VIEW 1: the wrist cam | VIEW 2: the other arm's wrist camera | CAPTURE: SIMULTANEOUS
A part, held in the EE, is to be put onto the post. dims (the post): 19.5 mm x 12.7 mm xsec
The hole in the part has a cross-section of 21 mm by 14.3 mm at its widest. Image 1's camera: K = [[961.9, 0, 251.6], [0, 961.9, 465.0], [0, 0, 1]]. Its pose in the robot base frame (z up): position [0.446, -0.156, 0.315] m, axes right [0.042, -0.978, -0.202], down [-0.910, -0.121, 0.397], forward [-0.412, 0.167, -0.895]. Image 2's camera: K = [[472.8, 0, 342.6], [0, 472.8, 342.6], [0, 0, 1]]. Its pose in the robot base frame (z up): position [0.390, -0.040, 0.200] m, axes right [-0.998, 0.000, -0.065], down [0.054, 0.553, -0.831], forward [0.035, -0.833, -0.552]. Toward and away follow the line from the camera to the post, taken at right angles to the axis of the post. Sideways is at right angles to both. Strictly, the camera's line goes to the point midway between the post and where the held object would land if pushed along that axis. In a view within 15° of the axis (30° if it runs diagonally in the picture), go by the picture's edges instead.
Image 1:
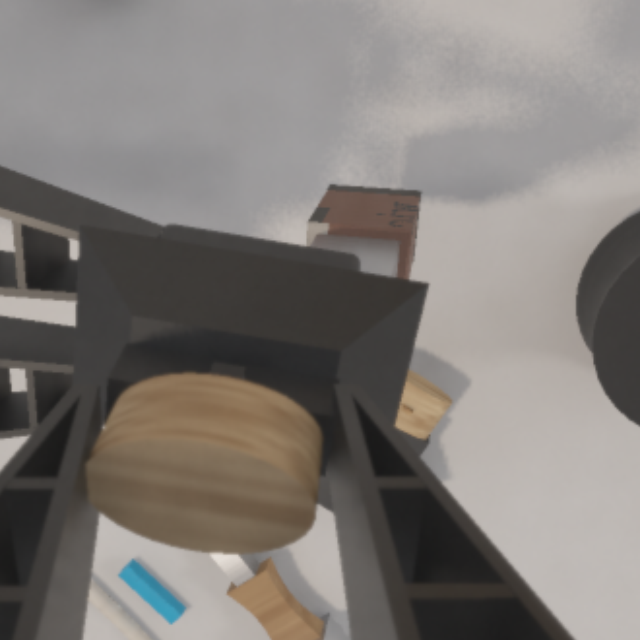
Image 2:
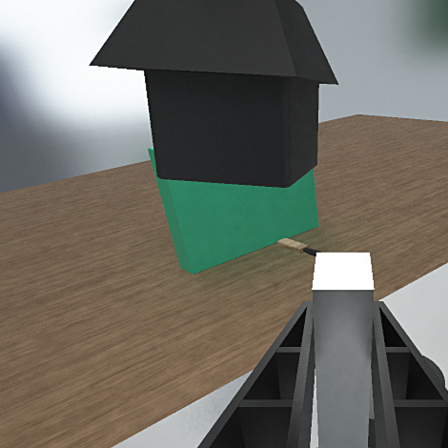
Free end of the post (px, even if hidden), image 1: (316, 369)
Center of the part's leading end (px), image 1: (252, 310)
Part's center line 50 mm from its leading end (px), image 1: (200, 489)
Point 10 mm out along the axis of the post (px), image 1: (307, 391)
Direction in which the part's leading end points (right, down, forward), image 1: [0.11, -0.51, 0.86]
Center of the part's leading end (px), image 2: (247, 171)
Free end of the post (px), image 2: (343, 269)
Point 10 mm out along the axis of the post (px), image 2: (343, 225)
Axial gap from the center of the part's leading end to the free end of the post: 23 mm
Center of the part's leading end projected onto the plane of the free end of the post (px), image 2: (259, 284)
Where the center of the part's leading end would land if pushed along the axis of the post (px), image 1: (279, 267)

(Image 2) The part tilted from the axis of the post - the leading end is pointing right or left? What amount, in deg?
Left, 3°

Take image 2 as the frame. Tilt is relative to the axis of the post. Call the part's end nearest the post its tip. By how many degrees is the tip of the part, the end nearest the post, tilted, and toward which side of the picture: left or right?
3° to the left

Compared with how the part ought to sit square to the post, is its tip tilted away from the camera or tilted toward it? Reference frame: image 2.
Toward it

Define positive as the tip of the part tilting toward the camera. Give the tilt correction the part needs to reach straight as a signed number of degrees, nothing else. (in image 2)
-5

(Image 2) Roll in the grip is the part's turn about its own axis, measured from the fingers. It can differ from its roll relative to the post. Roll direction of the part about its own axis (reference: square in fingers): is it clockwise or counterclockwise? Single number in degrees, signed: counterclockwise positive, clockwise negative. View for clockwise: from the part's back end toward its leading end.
-7

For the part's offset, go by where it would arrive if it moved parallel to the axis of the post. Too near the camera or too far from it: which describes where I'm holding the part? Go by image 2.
Too near the camera.

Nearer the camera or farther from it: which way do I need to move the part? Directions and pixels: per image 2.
Farther from it.

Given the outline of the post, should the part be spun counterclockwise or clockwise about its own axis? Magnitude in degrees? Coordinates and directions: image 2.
Counterclockwise, 6°

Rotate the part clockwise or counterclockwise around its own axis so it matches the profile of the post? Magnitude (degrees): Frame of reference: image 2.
Counterclockwise, 6°

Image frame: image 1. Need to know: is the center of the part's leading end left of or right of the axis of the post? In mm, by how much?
Left, 13 mm

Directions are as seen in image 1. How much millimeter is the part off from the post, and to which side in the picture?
13 mm to the left
